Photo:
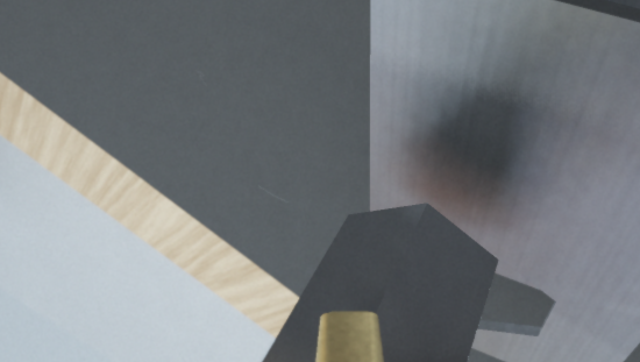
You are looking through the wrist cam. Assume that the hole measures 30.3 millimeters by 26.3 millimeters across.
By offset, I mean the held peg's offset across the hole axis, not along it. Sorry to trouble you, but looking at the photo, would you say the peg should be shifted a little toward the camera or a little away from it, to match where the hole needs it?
away
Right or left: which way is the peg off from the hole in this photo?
It's off to the left.
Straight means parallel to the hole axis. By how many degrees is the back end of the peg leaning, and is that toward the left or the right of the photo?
3°, toward the right.
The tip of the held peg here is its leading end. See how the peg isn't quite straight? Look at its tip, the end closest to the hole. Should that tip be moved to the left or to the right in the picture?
Right
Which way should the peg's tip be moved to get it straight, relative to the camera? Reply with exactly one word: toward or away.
toward
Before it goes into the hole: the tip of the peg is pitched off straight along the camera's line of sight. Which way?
Away from the lens
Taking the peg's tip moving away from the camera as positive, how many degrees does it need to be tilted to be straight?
-12°
